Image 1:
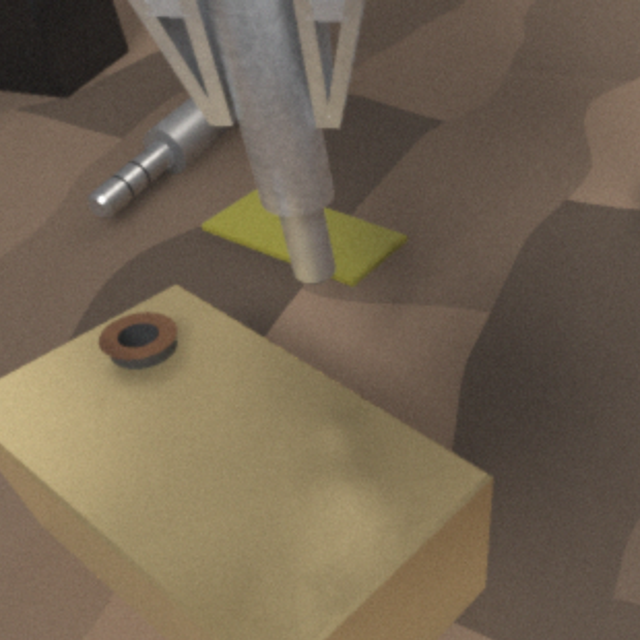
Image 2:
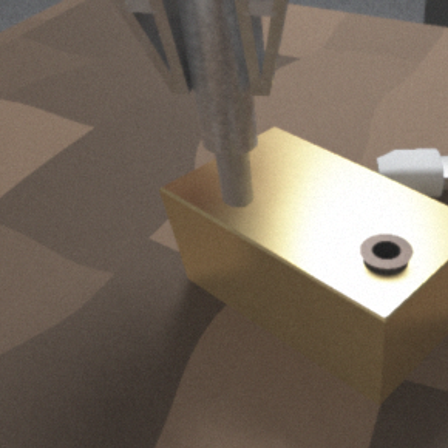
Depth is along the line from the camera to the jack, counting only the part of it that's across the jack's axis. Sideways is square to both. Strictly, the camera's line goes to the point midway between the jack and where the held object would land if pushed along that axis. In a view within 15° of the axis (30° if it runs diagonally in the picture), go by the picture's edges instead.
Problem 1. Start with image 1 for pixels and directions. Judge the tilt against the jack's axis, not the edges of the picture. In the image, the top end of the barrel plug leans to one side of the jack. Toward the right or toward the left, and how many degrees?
Toward the left, 3°
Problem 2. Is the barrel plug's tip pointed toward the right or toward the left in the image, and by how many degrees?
Toward the right, 3°
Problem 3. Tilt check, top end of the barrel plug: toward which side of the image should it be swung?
Right
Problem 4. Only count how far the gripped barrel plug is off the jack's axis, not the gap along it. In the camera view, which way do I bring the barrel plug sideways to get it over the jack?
To the left
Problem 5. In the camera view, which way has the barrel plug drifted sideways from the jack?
To the right
